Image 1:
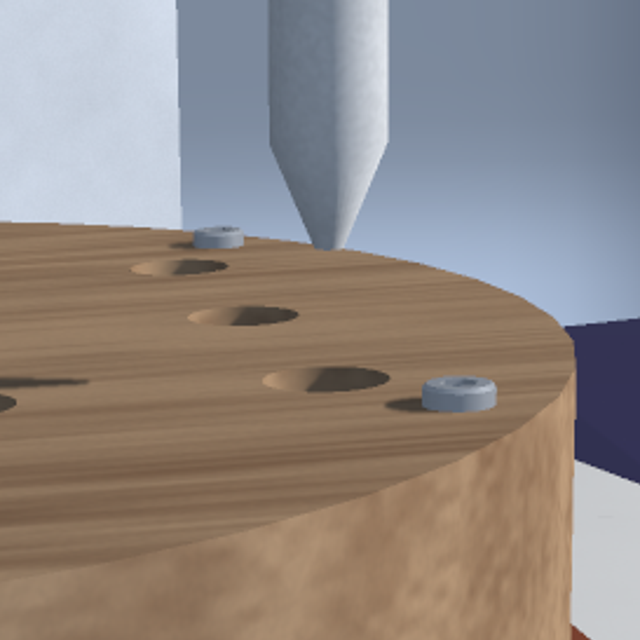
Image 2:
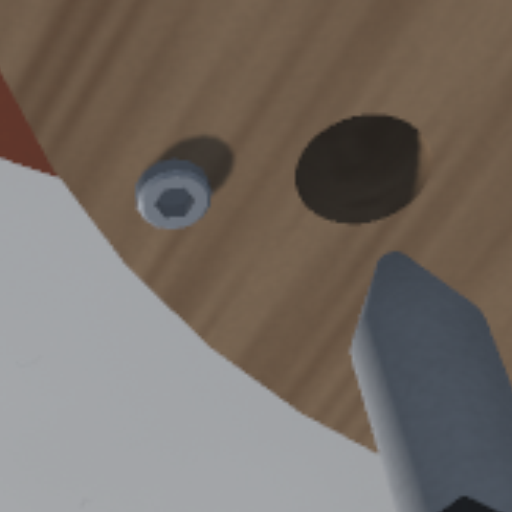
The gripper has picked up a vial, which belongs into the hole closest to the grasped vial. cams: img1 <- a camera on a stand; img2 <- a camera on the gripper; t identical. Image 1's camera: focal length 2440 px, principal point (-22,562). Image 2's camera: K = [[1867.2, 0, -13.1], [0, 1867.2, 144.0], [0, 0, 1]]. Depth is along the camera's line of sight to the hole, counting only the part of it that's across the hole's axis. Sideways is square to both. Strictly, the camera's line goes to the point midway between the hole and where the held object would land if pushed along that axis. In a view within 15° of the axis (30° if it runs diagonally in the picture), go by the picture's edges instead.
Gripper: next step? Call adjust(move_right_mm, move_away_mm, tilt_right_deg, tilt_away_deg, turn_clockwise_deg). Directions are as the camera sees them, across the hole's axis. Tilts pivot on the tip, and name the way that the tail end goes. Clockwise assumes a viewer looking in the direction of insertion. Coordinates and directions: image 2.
adjust(0.2, -0.3, 0, 0, 0)
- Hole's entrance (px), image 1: (326,379)
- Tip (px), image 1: (328,247)
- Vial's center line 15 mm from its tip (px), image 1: (328,80)
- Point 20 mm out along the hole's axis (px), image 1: (324,160)
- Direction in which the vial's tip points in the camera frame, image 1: [0.04, 0.96, 0.28]
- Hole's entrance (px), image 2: (363,170)
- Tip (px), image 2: (392,264)
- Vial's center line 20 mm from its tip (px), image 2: (453,442)
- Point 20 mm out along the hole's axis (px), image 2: (418,326)
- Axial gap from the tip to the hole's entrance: 12 mm
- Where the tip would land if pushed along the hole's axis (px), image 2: (361,173)
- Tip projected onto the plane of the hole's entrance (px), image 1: (329,378)
